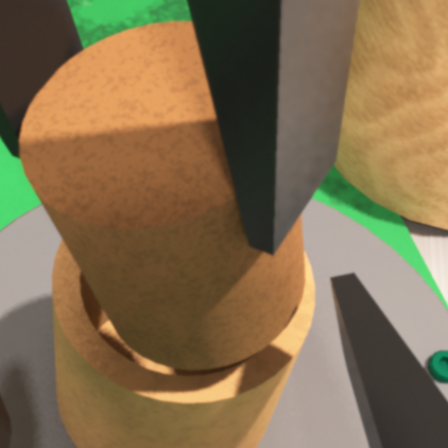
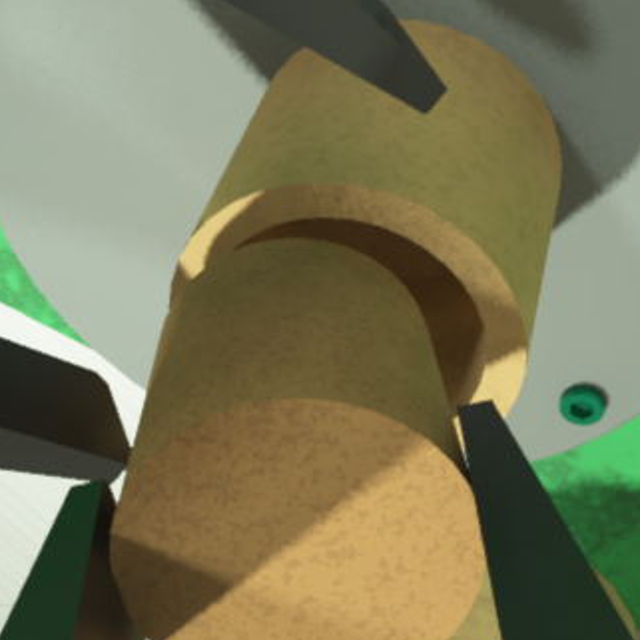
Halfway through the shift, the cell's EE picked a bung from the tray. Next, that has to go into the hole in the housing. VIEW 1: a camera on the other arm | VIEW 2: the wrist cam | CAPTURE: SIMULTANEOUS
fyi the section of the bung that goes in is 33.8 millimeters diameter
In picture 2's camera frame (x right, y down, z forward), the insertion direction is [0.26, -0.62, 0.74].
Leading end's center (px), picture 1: [203, 281]
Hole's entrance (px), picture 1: [183, 281]
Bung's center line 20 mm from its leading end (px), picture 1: [179, 202]
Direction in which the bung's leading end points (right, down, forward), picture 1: [0.23, 0.57, 0.79]
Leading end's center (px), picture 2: [294, 362]
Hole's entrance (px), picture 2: [342, 339]
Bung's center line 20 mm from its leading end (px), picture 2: [295, 457]
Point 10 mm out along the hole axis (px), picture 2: [324, 391]
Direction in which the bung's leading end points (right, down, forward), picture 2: [0.02, -0.51, 0.86]
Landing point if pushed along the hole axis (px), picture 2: [306, 328]
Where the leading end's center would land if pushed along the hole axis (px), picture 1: [198, 301]
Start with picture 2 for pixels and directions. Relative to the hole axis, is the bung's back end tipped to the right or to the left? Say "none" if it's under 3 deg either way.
Right
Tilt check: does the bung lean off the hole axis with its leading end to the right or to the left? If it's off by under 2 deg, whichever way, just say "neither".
Left
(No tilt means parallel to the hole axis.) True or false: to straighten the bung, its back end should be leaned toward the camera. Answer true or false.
false
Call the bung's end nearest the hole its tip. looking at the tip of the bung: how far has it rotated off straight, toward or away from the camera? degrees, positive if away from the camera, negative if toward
+13°
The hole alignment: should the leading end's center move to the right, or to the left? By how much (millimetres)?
4.5 mm right
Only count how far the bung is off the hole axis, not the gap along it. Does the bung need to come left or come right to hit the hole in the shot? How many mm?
Right, 4.5 mm
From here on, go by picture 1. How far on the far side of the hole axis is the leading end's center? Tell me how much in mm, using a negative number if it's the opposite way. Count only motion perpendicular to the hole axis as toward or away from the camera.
-3.3
